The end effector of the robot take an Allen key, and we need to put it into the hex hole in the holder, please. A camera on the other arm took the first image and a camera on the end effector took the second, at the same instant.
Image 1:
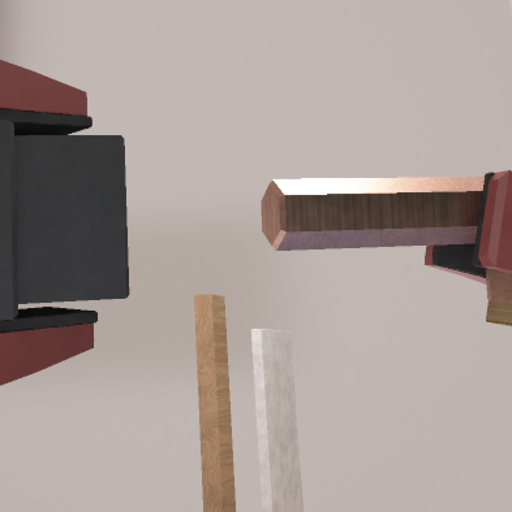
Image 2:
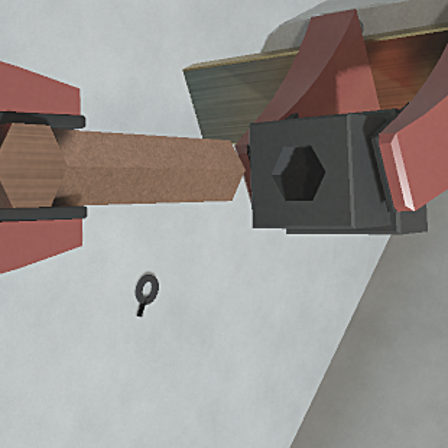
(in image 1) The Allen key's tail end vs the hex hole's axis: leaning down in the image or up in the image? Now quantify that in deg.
0°

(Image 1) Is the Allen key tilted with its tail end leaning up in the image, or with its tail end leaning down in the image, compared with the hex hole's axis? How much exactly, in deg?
0°

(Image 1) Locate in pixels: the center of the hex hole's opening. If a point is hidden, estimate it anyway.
(116, 219)

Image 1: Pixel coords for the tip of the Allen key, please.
(270, 215)

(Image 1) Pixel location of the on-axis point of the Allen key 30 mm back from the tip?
(470, 210)

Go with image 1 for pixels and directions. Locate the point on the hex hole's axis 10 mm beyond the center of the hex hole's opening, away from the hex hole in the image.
(193, 217)

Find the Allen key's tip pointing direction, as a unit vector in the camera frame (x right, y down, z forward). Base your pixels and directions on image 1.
[-0.97, 0.02, -0.23]

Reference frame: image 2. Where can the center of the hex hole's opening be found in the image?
(297, 173)

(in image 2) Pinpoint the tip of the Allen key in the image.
(219, 171)

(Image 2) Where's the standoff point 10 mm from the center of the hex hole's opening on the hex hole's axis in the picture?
(262, 172)

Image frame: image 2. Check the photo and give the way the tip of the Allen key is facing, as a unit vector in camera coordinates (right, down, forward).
[0.64, 0.05, 0.77]

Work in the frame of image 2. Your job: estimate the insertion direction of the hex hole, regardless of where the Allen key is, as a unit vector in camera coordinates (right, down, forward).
[0.63, 0.05, 0.77]

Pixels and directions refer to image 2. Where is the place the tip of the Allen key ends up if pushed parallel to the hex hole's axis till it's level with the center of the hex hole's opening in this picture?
(298, 172)

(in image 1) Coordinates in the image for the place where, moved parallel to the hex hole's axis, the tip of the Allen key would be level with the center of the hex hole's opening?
(117, 219)
